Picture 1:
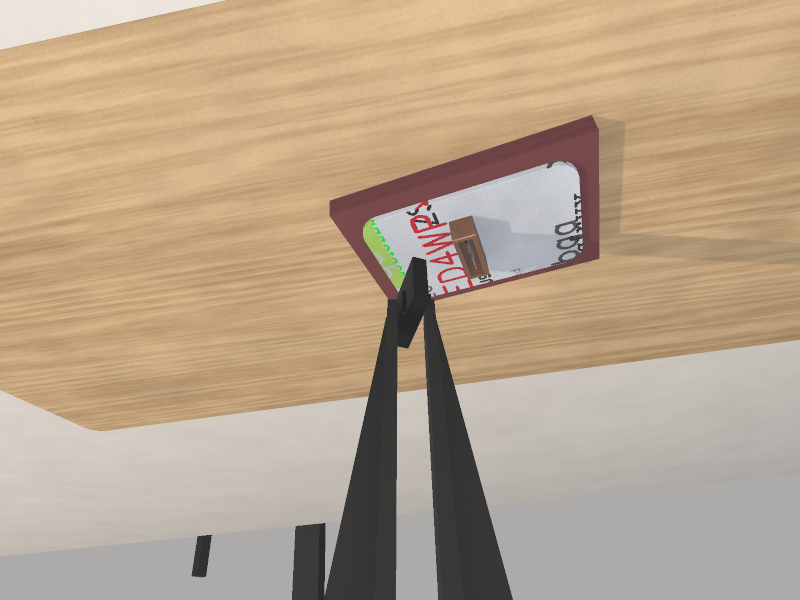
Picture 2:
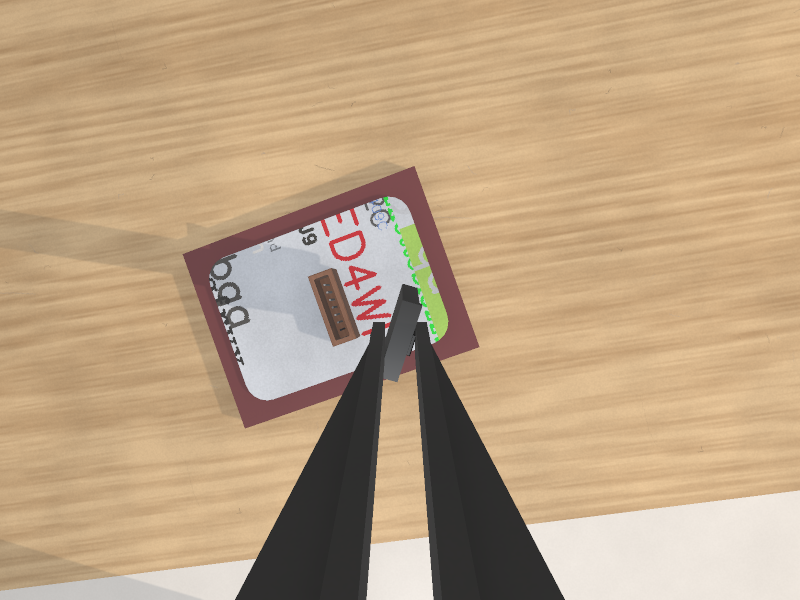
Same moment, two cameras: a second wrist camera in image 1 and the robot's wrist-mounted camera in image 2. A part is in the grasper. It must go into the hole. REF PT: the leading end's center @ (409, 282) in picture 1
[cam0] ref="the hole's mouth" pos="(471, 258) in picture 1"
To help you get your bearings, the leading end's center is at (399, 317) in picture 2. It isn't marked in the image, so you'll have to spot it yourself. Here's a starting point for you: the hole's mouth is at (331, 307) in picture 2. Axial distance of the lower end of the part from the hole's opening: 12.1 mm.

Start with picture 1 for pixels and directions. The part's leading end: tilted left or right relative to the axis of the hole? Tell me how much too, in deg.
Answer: right, 1.4 deg
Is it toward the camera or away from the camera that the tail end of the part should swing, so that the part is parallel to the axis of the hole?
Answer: away
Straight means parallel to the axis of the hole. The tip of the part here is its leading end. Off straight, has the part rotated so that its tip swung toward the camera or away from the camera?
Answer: Away from the camera
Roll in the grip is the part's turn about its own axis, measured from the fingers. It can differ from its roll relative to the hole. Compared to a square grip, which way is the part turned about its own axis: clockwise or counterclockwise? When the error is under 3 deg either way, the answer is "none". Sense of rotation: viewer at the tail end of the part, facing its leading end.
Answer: clockwise
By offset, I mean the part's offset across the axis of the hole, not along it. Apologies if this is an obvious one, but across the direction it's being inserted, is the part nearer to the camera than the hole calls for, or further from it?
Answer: nearer
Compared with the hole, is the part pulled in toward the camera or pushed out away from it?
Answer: Pulled in
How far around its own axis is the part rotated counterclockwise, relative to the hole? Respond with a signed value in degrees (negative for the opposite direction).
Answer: -37.1
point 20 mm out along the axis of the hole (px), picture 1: (480, 299)
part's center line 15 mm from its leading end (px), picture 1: (410, 308)
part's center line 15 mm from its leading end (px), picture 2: (399, 333)
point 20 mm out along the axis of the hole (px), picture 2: (318, 309)
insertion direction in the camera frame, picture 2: [0.07, -0.02, 1.00]
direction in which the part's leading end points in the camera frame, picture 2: [0.00, -0.28, 0.96]
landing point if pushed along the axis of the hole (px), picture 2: (402, 316)
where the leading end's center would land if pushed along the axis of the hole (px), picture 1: (407, 257)
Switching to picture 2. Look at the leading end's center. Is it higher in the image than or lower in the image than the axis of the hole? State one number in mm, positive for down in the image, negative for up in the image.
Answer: 3
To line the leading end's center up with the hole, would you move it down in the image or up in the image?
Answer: up
